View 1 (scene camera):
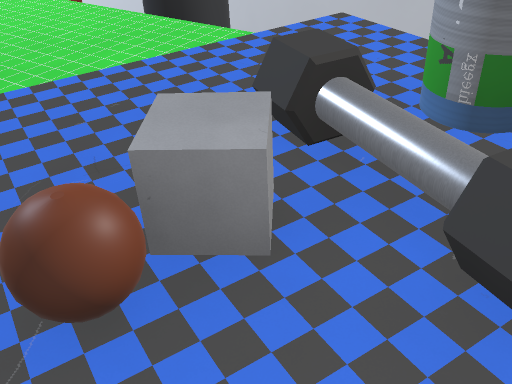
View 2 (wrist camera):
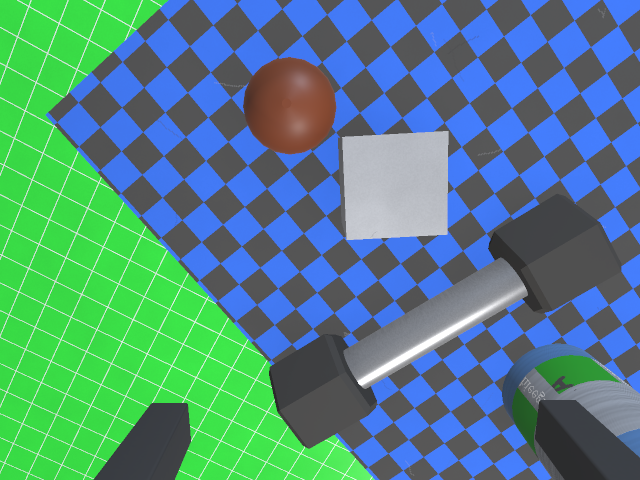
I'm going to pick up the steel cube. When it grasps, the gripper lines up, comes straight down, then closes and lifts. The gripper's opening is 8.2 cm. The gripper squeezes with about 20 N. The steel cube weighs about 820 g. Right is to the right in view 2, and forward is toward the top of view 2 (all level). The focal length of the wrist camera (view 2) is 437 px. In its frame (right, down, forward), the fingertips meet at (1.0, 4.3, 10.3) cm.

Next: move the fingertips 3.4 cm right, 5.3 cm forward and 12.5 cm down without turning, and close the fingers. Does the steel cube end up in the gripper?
Yes

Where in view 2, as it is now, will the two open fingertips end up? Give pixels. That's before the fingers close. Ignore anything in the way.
(325, 166) and (493, 165)

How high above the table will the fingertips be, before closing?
3.1 cm

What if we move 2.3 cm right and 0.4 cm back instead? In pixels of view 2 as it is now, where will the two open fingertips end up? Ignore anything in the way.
(288, 438) and (632, 436)

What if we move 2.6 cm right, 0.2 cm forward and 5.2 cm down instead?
(306, 325) and (539, 323)

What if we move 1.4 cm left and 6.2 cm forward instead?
(103, 157) and (503, 154)

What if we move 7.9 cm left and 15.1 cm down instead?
(127, 256) and (271, 255)

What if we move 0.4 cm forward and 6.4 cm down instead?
(237, 306) and (455, 304)

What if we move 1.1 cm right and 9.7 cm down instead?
(274, 287) and (455, 286)
